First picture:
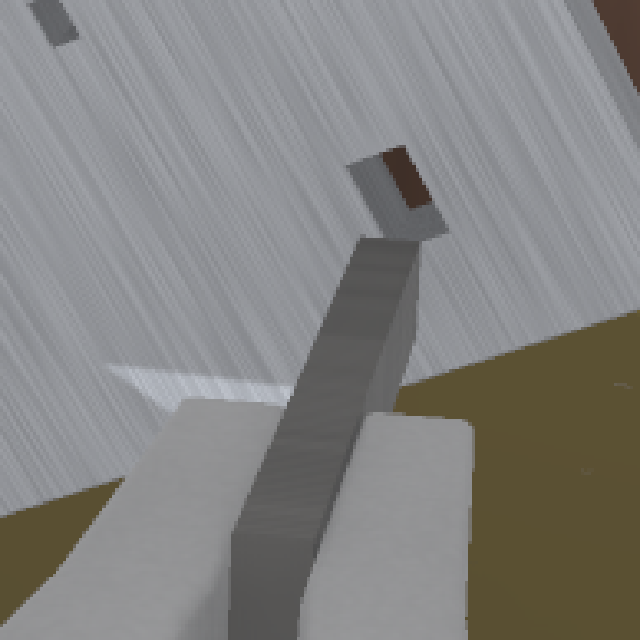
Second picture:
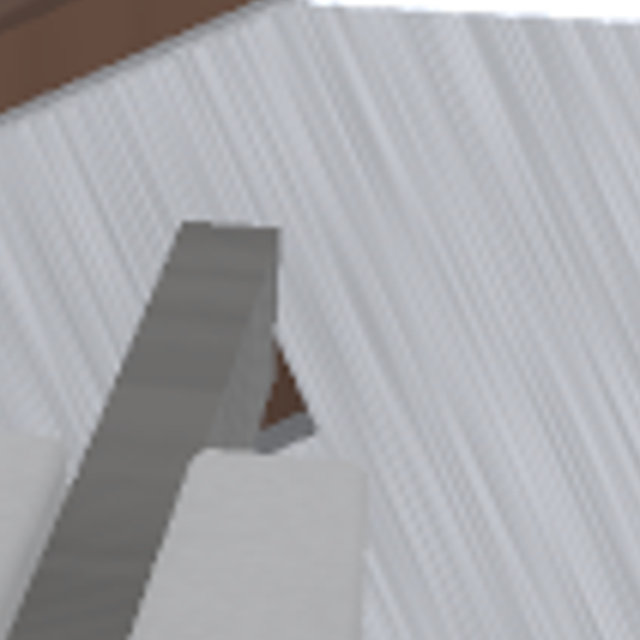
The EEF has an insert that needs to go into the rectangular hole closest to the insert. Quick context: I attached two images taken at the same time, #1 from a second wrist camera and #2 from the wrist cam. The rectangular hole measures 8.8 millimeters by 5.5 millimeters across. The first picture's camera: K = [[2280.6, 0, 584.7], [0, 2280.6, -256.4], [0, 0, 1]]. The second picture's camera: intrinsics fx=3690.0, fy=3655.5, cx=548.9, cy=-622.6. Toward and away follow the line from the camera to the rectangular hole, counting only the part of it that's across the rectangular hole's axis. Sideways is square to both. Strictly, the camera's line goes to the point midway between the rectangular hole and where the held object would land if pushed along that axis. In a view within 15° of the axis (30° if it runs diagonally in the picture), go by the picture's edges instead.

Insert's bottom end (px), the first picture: x=388, y=287
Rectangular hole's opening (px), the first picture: x=398, y=198
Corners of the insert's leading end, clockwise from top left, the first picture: x=359, y=236, x=421, y=241, x=416, y=337, x=355, y=332
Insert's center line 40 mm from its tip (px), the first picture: x=297, y=527
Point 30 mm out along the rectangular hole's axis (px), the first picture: x=304, y=421
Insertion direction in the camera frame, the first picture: [0.14, -0.34, 0.93]
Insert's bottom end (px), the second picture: x=227, y=301
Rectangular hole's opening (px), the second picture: x=235, y=377
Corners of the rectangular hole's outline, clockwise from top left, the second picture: x=152, y=322, x=250, y=278, x=318, y=432, x=221, y=476
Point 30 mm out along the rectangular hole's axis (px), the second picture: x=195, y=534
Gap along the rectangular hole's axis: 5 mm
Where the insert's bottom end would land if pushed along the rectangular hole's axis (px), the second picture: x=233, y=280
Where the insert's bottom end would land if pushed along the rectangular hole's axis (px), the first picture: x=402, y=251
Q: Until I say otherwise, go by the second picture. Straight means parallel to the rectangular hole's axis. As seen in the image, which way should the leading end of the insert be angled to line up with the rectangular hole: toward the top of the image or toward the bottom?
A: bottom
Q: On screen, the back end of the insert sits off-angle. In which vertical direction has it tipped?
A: Down
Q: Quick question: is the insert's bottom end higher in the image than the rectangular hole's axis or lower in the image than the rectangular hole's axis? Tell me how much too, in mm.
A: Higher, 5 mm
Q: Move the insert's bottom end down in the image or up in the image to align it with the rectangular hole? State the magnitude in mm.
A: Down, 5 mm
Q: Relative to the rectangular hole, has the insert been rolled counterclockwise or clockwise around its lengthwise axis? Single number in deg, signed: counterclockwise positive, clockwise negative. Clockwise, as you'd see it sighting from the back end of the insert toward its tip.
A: -28
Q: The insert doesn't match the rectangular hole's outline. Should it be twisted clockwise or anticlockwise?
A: anticlockwise
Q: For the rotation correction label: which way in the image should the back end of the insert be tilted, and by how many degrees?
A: Right, 5°
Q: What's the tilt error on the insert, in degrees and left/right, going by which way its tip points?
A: 5° right
